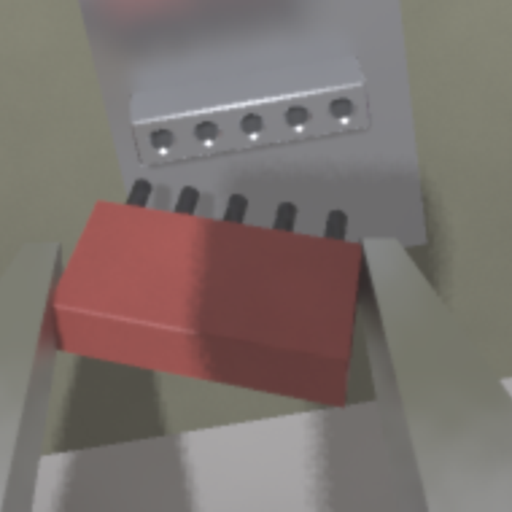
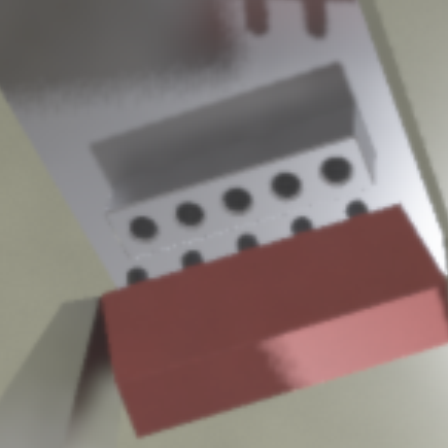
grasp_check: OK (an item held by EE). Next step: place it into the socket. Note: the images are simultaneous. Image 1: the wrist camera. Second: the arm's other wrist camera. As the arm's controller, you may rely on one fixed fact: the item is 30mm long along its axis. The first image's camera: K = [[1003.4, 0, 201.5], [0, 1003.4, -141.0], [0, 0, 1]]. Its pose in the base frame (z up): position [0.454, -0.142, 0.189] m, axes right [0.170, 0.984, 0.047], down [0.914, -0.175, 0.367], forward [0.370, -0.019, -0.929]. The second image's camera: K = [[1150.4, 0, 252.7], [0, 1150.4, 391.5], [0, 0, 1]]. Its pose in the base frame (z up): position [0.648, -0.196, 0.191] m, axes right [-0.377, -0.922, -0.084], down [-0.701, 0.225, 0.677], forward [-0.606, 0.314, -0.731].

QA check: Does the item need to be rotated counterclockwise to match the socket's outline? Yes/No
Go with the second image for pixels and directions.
Yes

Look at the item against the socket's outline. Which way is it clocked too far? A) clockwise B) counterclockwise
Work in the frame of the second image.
A

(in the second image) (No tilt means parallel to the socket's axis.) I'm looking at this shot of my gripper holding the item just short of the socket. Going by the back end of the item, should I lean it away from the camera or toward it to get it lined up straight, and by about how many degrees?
Away from the camera, 9°

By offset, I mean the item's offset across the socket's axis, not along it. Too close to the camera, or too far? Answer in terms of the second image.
Too close.

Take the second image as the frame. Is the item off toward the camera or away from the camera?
toward the camera

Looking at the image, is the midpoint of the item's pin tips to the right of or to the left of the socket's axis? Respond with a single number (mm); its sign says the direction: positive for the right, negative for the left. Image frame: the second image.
2

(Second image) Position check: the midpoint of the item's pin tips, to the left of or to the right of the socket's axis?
right
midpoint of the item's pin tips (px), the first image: (238, 201)
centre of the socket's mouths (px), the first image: (251, 125)
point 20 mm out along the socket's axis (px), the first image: (263, 204)
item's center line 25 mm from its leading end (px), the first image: (201, 327)
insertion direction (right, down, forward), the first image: [-0.05, -0.37, 0.93]
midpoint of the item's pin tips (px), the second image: (246, 243)
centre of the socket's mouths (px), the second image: (236, 201)
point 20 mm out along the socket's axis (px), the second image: (223, 281)
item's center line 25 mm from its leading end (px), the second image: (282, 341)
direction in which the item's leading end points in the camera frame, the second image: [-0.18, -0.58, 0.79]
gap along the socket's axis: 16 mm
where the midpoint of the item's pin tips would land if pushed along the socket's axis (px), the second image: (255, 182)
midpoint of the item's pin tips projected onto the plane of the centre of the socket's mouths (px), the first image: (231, 140)

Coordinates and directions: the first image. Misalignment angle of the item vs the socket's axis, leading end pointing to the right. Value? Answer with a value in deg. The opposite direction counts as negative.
17
